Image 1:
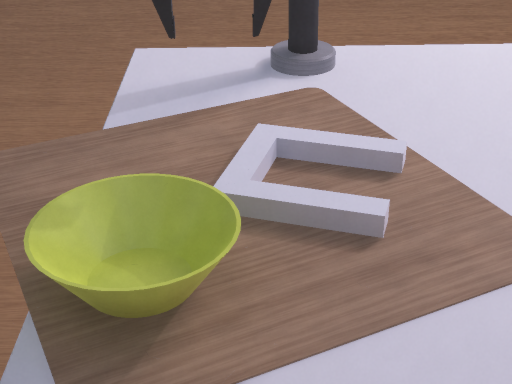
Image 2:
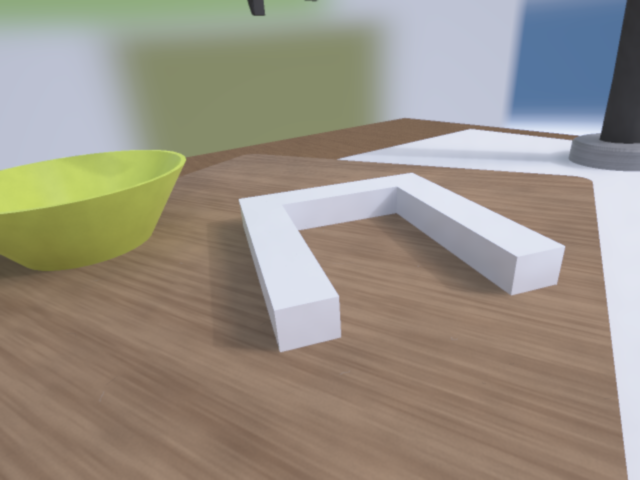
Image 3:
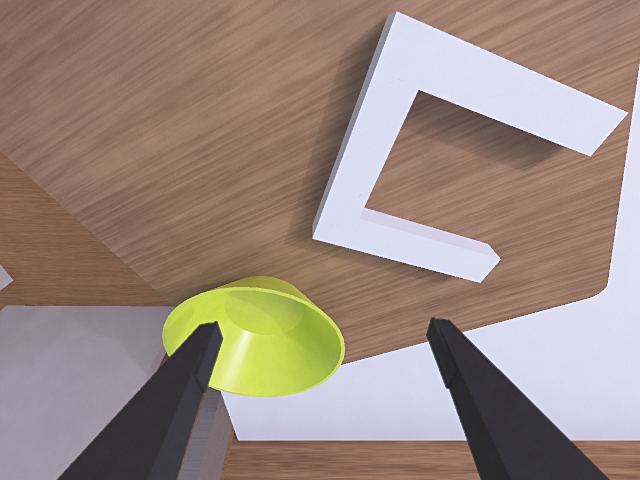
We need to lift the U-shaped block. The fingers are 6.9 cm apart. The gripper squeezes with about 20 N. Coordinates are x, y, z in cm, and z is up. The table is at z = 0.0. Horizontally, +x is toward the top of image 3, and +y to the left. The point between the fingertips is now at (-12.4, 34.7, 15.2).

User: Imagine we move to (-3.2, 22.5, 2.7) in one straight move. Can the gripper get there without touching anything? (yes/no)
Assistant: yes
